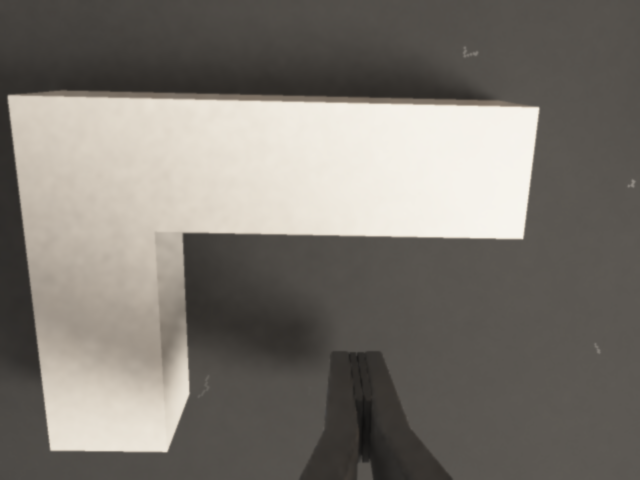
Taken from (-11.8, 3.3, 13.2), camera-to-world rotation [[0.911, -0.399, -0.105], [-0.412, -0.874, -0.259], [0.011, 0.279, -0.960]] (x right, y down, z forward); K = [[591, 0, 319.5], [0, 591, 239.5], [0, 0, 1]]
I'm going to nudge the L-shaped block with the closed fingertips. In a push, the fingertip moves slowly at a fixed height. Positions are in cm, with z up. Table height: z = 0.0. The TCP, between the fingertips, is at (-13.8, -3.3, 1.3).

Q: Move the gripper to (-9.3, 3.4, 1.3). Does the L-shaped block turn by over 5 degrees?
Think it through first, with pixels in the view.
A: The push goes from (355, 380) to (433, 4).
In the view, it goes mostly up.
The center of mass is at (221, 218).
The push's line passes right of the center of mass.
Pushing up, right of the center of mass, turns it counterclockwise.
Answer: Yes.
